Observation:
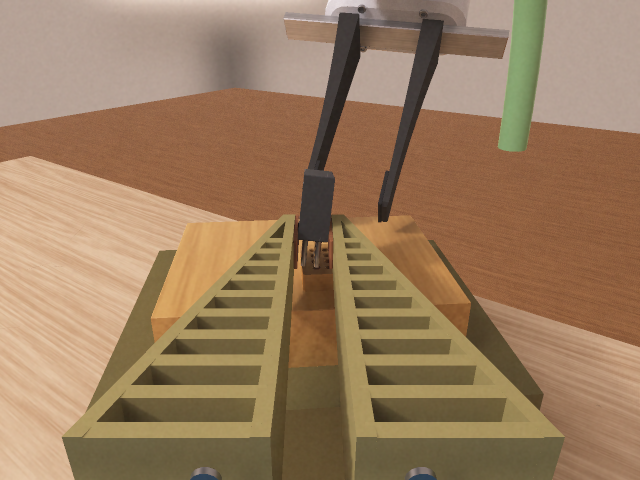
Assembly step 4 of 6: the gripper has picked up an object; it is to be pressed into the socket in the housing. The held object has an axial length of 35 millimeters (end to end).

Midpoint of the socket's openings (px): [320, 258]
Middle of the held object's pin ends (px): [309, 260]
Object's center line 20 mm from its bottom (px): [315, 210]
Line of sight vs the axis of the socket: 62°
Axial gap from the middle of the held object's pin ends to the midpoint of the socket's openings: 2.1 mm
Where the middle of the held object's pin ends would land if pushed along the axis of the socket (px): [309, 265]
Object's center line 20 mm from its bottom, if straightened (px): [309, 213]

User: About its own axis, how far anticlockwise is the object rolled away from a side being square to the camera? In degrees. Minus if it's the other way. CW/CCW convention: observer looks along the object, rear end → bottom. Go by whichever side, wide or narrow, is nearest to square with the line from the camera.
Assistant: +2

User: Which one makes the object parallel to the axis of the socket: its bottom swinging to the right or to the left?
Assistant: Right

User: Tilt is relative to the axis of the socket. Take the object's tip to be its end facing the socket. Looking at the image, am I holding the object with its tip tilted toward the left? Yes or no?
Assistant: Yes

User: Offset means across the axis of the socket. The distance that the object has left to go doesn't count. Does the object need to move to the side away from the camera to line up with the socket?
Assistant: Yes

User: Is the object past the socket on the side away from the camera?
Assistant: No

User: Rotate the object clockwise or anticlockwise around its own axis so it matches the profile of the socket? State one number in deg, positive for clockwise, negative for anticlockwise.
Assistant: -5

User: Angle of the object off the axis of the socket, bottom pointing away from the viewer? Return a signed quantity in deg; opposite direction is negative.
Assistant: -11

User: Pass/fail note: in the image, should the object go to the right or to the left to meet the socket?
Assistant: To the right
